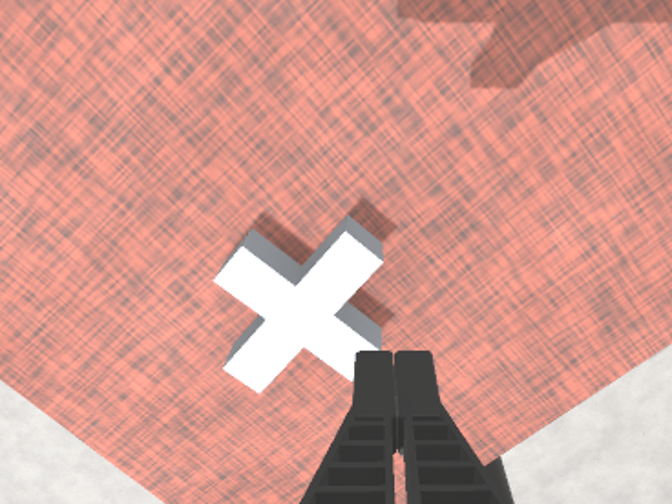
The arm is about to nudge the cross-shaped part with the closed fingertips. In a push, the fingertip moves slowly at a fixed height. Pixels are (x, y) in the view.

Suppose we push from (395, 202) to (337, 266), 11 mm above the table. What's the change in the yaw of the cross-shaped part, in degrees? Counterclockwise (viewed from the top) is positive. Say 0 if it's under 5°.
0
